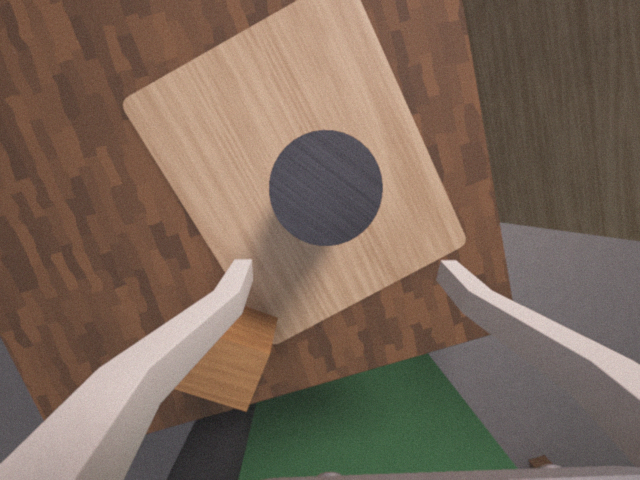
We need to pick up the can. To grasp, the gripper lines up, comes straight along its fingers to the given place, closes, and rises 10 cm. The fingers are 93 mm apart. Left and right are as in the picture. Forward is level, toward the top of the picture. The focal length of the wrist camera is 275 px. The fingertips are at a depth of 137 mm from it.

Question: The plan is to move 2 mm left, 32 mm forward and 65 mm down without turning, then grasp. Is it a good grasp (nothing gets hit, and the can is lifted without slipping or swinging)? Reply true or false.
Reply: true

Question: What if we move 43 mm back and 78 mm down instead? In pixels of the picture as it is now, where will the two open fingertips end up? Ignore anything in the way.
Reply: [273, 296] and [388, 296]

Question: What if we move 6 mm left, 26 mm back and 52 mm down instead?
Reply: [259, 287] and [392, 287]
